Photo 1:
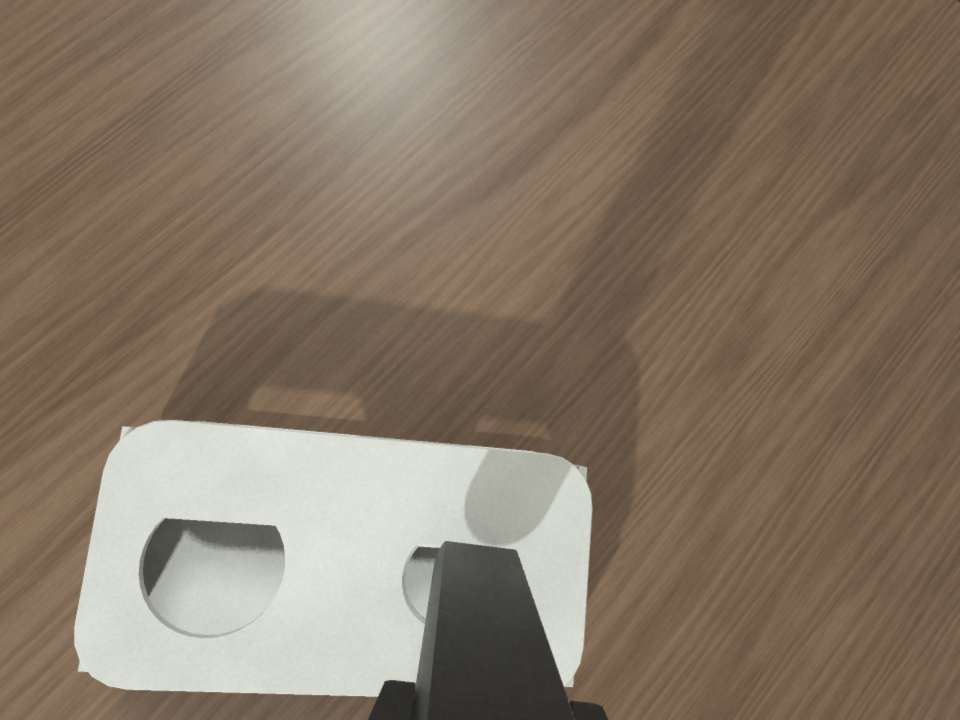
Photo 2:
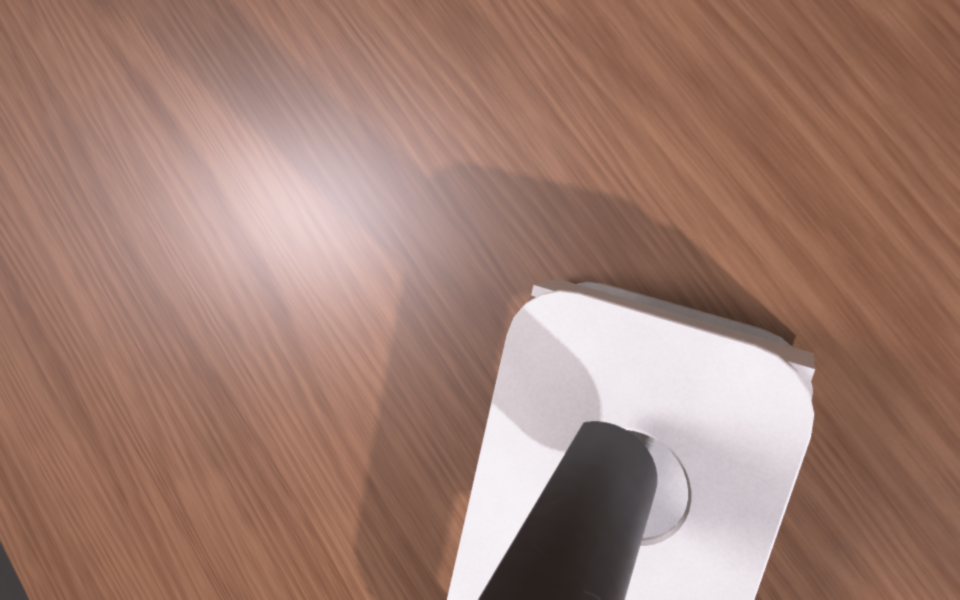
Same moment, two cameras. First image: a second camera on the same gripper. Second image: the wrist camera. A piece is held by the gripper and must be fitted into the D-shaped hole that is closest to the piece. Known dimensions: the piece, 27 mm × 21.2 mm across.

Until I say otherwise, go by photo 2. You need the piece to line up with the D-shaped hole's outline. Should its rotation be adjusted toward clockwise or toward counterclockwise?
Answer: It should be adjusted toward counterclockwise.
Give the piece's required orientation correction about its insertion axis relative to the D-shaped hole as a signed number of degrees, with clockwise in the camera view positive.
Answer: -2°
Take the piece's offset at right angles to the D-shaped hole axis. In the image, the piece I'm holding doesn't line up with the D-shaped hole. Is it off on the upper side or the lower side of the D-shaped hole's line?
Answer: upper
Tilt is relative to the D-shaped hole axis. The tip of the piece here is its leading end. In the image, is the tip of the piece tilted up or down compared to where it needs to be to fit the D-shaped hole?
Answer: up
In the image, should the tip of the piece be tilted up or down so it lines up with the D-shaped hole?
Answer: down
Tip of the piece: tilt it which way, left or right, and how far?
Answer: 4° to the right
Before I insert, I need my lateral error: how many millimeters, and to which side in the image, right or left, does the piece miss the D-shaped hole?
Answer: 4.0 mm, left
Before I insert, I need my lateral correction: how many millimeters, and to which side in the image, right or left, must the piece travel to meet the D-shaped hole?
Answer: 4.0 mm, right
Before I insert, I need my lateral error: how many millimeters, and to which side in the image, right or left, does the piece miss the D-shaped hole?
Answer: 4.0 mm, left
